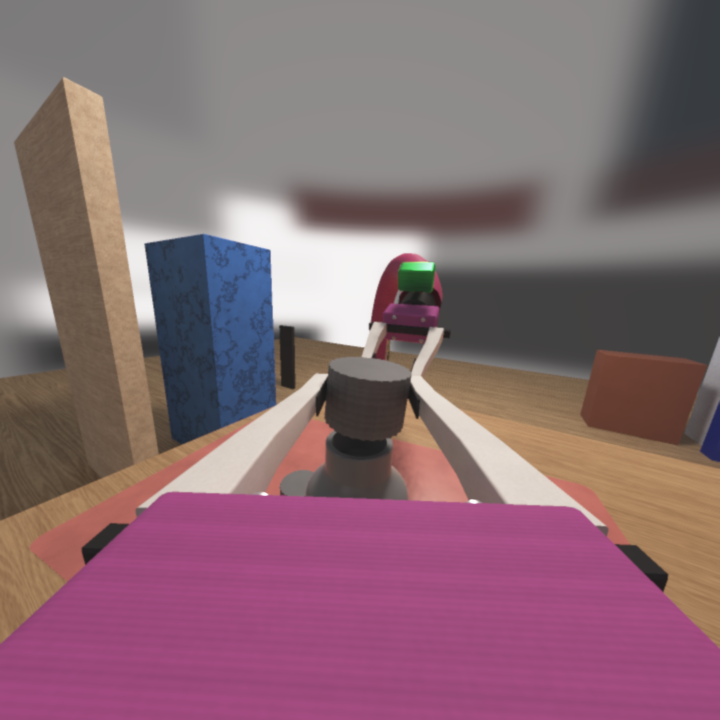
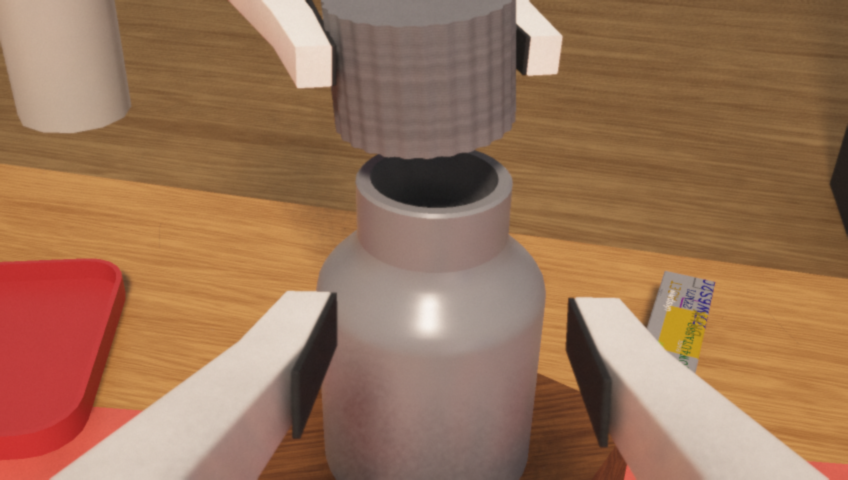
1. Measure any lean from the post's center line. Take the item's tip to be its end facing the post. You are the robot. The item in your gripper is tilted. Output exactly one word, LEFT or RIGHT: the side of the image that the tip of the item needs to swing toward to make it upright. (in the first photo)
RIGHT

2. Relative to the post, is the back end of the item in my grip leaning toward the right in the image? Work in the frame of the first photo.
Yes

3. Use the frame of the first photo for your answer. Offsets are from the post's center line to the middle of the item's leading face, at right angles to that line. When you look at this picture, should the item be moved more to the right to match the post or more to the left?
left

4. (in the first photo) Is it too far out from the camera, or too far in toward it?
Too far in toward the camera, 2.7 mm.

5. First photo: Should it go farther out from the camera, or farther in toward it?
Farther out from the camera, 2.7 mm.

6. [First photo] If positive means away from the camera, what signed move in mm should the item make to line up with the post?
+2.7 mm
